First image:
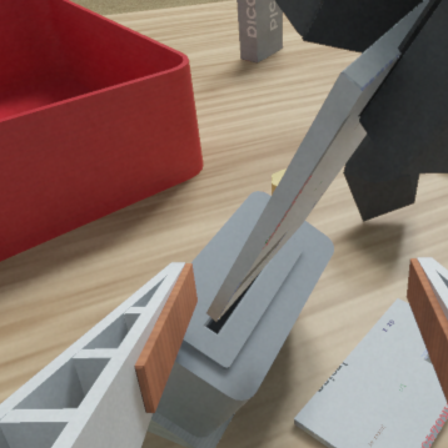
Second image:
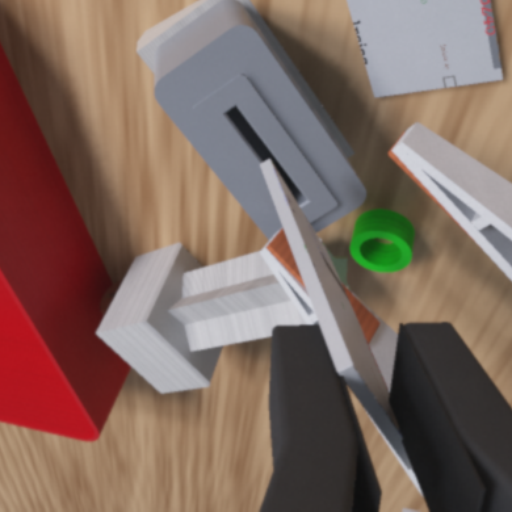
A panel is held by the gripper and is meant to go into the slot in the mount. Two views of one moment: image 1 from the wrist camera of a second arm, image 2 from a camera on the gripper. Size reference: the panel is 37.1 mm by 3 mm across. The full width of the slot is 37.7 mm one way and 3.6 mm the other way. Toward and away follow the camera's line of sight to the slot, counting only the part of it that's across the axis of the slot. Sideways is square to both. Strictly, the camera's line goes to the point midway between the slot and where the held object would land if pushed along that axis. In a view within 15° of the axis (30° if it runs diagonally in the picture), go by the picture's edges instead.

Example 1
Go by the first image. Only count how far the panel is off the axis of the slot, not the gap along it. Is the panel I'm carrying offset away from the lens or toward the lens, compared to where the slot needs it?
It's offset toward the lens.

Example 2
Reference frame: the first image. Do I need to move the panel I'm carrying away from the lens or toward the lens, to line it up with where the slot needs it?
I need to move it away from the lens.

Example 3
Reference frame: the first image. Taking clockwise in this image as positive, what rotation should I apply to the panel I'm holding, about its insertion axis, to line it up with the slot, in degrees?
-5°

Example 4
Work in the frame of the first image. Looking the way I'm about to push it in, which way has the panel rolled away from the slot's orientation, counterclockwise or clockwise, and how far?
Clockwise, 5°.

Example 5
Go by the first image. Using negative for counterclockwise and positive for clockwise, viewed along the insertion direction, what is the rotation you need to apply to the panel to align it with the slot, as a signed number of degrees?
-5°

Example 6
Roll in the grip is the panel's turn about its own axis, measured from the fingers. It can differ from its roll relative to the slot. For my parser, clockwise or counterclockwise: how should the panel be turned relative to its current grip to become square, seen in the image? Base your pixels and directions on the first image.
clockwise

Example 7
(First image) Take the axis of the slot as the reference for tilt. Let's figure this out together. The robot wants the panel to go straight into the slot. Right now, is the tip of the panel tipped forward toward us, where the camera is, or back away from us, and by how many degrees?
Back away from us, 8 degrees.

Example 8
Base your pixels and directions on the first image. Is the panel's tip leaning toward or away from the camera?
It's leaning away from the camera.

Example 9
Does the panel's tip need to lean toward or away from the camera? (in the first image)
It needs to lean toward the camera.
